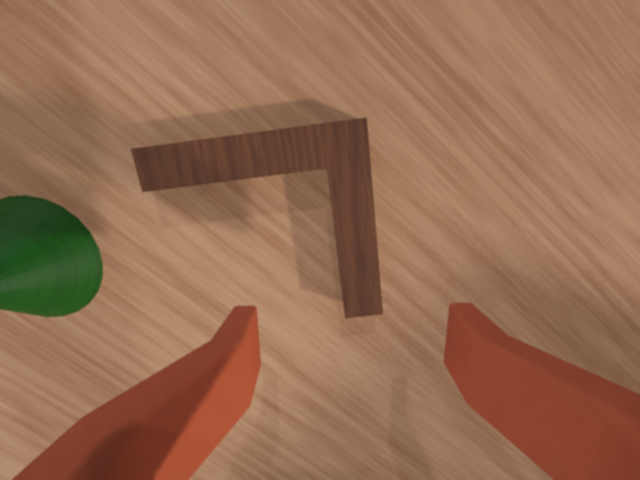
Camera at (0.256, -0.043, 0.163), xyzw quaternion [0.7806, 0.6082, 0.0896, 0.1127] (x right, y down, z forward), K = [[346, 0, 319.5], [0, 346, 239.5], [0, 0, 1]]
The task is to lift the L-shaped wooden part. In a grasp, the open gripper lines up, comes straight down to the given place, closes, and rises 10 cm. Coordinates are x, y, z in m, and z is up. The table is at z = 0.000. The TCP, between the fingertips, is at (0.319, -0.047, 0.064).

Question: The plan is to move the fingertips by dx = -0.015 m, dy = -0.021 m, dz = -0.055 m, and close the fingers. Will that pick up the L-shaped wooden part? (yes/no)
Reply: no

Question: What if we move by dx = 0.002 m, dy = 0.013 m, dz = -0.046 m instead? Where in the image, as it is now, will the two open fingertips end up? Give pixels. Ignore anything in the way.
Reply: (304, 279) and (438, 277)

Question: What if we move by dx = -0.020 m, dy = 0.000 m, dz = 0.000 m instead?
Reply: (240, 281) and (436, 278)

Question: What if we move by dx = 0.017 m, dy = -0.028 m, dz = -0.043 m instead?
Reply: (227, 330) and (358, 328)
